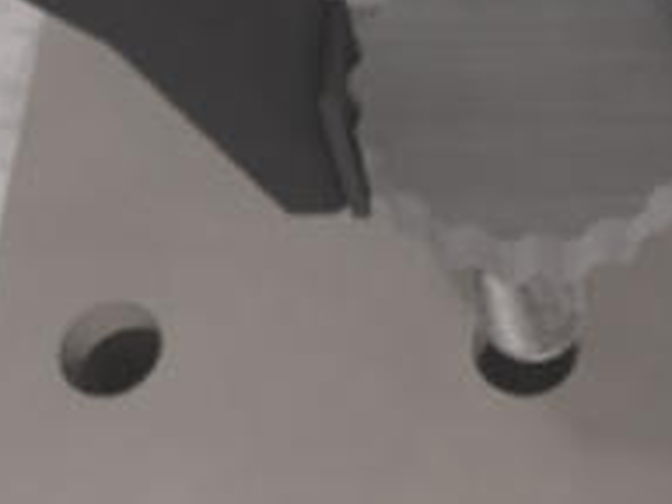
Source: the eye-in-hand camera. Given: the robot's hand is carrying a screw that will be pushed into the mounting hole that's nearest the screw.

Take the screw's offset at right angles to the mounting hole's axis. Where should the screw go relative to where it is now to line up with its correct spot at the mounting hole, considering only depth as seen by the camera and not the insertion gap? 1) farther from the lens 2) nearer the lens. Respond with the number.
2

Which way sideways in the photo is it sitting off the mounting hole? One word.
right

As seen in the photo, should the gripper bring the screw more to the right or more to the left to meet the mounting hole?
It should bring it more to the left.

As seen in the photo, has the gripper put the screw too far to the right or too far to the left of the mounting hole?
It has put it too far to the right.

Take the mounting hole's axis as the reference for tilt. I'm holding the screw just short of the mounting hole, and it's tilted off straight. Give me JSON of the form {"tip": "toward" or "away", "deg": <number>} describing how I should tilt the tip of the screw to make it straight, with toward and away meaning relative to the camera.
{"tip": "toward", "deg": 3}
